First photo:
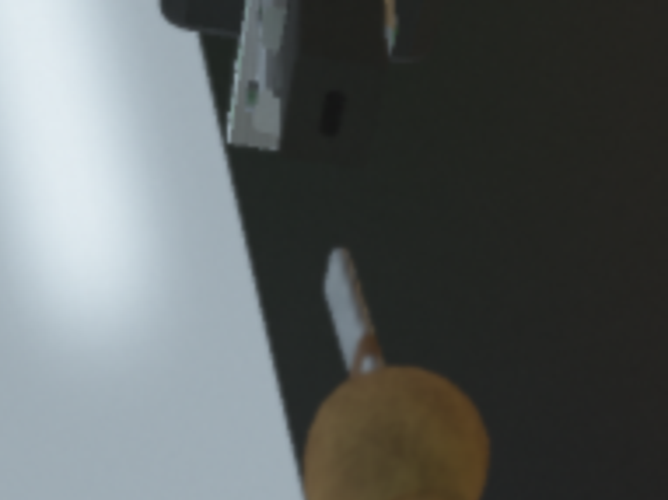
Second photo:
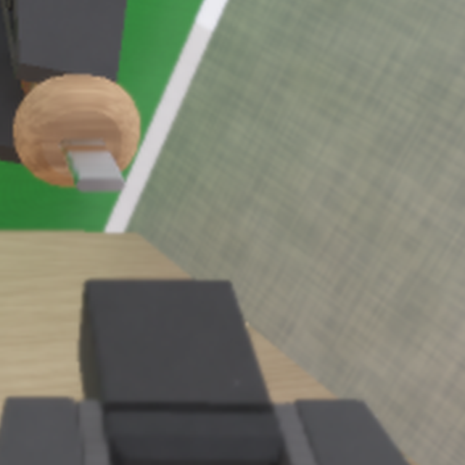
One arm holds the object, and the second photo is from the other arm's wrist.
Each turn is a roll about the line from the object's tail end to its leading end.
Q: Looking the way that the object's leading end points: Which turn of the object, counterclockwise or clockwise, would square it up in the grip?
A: Counterclockwise
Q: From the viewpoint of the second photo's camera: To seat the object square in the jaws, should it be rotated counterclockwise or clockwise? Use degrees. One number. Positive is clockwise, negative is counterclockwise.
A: 13
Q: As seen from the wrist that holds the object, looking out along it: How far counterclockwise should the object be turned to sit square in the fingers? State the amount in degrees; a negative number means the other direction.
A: 13
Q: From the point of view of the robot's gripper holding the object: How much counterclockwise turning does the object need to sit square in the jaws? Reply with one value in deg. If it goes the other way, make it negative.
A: 13
